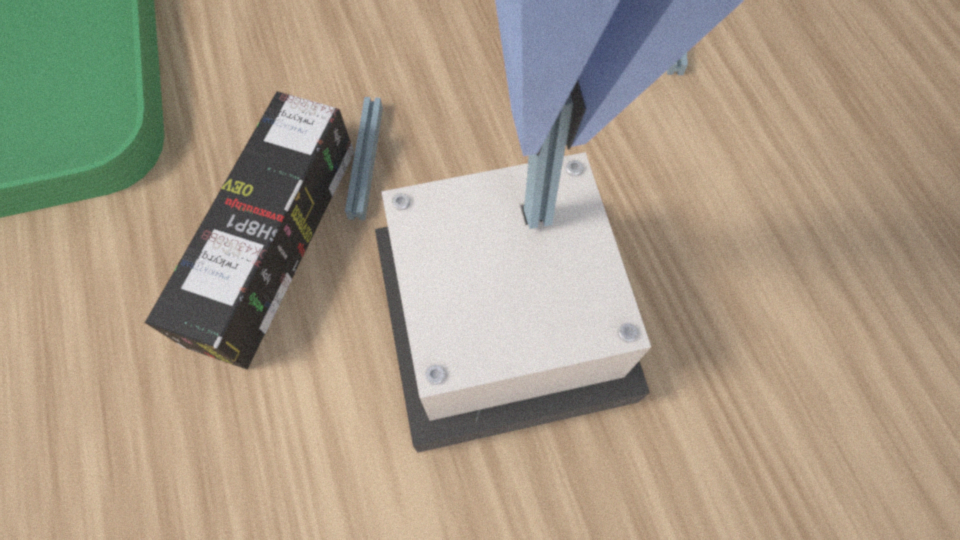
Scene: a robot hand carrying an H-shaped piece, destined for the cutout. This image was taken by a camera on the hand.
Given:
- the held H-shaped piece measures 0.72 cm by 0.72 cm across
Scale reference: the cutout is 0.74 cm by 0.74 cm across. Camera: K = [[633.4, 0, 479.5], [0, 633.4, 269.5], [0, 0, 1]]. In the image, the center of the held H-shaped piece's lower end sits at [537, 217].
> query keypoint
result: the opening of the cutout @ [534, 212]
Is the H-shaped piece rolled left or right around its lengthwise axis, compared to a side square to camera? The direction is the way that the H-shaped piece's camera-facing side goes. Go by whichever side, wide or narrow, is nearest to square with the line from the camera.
Right
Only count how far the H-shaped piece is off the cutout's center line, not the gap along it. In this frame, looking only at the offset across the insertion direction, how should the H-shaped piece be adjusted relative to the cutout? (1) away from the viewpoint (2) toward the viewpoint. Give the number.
1
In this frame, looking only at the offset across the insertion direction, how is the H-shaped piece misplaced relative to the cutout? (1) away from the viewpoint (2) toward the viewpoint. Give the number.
2
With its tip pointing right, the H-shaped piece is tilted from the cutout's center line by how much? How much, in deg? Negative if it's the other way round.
1
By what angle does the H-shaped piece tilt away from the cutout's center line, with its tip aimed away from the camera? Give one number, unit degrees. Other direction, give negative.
-2
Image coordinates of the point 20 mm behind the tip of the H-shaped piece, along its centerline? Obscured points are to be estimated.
[542, 182]
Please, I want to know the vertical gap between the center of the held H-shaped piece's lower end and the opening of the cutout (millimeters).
2.9
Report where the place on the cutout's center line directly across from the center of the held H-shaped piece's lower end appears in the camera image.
[535, 207]
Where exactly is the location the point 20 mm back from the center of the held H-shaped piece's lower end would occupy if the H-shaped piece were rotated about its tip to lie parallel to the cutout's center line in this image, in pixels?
[543, 184]
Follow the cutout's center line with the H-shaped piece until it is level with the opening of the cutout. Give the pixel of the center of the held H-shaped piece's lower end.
[537, 221]
